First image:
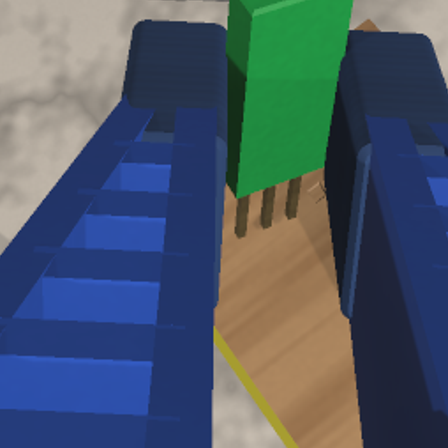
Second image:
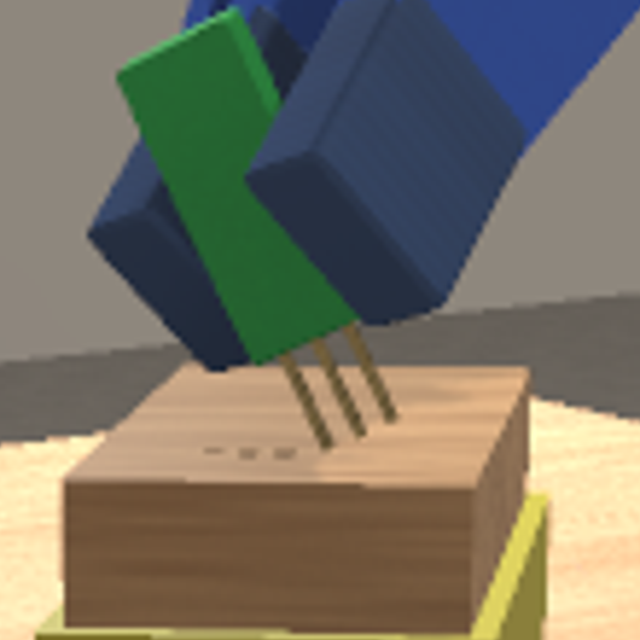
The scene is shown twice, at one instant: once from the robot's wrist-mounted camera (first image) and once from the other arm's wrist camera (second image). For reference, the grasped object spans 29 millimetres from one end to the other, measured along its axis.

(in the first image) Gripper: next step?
Swing the grasped object's top 15.8° left and 20.8° toward the bottom of the picture, pivoting on its bottom. Twist it 6.4° counterclockwise, as seen from its top. Move the grasped object 6.7 mm right and 4.5 mm toward the top of the picture. Then slide it straight in.

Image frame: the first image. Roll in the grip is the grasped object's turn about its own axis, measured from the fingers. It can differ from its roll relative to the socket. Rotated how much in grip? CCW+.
+27.6°

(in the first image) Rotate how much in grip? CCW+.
-27.6°
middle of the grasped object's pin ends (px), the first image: x=265, y=224
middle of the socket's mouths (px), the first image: x=339, y=175
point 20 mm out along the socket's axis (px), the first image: x=298, y=94
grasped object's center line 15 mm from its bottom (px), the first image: x=278, y=112
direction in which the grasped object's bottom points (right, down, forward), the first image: [-0.04, 0.69, 0.72]
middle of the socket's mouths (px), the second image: x=248, y=453
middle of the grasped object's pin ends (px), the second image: x=361, y=435
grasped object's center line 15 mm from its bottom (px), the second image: x=268, y=237
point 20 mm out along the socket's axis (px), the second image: x=248, y=152
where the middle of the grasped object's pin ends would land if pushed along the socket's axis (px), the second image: x=361, y=455
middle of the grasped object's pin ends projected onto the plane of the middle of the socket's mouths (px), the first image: x=268, y=229

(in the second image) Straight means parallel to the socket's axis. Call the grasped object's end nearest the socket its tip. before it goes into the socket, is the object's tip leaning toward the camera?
no

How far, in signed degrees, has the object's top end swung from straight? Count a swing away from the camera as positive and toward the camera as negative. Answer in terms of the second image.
-4.9°
